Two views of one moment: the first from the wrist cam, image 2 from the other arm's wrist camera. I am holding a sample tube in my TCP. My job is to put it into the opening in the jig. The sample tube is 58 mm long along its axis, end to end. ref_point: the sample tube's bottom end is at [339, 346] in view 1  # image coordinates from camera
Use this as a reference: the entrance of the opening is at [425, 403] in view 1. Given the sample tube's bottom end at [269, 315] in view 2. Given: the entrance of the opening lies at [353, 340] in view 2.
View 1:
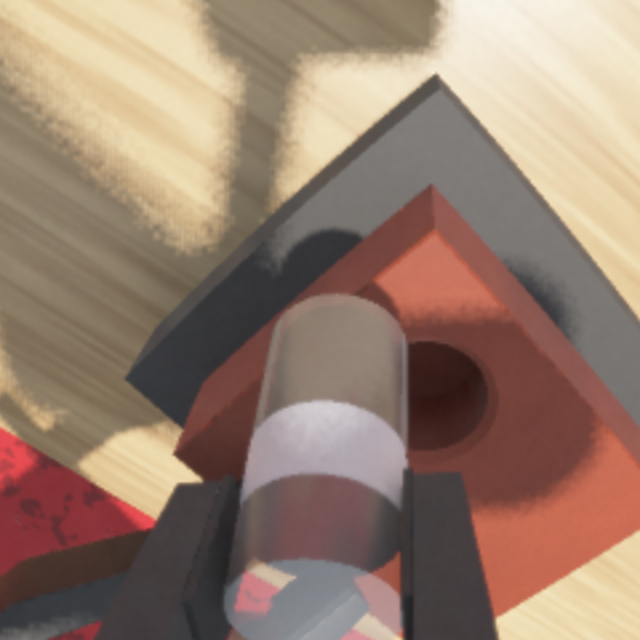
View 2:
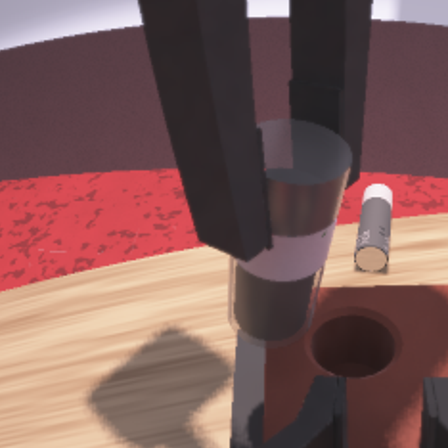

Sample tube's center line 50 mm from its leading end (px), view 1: [317, 568]
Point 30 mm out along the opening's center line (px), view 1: [426, 488]
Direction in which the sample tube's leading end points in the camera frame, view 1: [-0.02, -0.75, 0.66]
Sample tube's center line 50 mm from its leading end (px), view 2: [290, 176]
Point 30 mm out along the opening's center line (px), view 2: [357, 264]
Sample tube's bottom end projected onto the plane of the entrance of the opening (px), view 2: [272, 343]
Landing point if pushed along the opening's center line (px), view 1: [343, 319]

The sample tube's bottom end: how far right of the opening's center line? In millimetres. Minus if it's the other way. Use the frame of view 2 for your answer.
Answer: -24.8

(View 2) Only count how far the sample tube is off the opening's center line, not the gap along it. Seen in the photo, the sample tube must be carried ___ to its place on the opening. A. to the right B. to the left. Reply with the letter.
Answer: A

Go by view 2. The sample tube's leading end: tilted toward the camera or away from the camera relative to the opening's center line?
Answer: Away

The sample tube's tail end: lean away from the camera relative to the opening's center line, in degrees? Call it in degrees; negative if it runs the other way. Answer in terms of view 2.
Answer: -8

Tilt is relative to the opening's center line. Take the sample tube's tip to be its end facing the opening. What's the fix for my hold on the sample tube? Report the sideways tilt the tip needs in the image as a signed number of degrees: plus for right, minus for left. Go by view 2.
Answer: 9°
